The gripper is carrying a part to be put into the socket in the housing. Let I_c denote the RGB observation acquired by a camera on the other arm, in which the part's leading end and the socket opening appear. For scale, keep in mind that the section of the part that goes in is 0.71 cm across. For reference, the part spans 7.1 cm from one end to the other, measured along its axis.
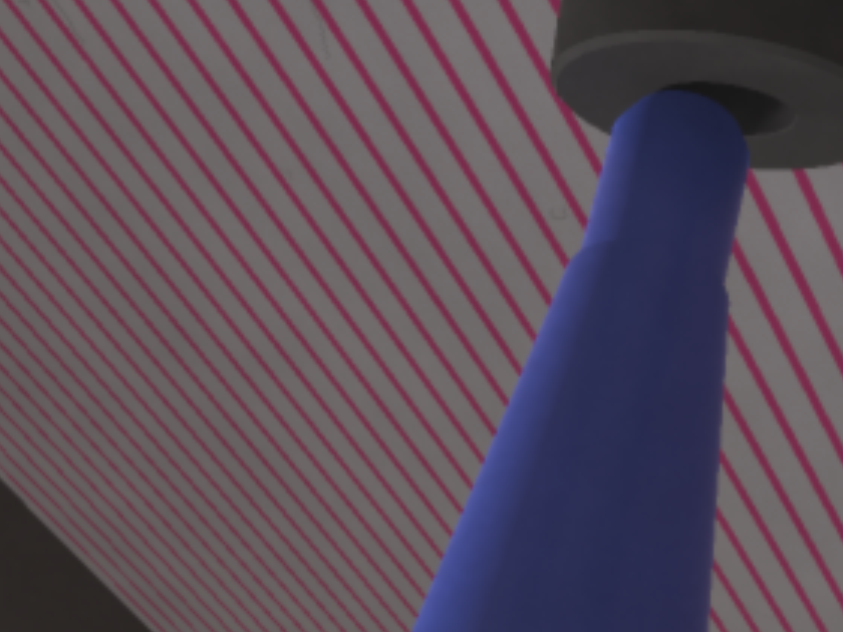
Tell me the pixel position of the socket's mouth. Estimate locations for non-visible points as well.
(724, 110)
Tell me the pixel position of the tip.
(685, 129)
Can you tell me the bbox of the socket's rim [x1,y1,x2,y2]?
[653, 82, 793, 137]
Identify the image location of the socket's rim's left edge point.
(653, 100)
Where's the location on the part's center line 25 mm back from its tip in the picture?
(585, 554)
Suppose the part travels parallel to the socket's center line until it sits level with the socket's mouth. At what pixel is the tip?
(689, 96)
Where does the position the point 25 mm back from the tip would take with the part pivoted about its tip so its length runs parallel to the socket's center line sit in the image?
(621, 613)
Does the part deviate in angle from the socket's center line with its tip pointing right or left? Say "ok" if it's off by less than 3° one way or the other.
Right
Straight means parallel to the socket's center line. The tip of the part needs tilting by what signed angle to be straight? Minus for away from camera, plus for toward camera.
+20°
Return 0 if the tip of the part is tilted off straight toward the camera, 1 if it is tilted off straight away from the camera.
1
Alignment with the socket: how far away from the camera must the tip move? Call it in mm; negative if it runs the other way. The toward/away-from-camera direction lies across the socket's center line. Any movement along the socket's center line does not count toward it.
1
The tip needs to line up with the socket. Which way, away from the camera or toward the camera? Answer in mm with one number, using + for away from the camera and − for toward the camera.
1
